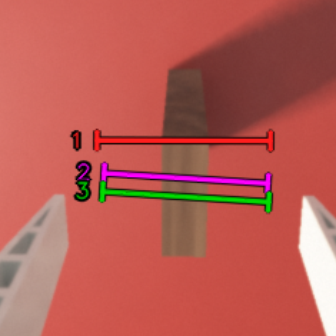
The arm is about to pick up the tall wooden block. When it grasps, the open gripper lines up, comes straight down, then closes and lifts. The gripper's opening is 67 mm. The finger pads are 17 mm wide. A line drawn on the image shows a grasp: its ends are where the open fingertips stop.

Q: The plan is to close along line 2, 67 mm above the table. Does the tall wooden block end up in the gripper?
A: Yes
